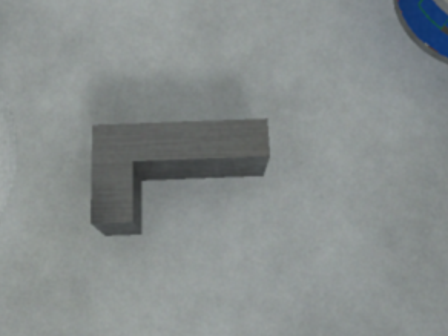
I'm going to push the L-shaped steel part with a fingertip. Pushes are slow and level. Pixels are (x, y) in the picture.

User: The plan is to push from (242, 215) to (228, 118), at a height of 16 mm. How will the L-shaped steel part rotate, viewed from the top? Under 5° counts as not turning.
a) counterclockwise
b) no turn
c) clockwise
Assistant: a
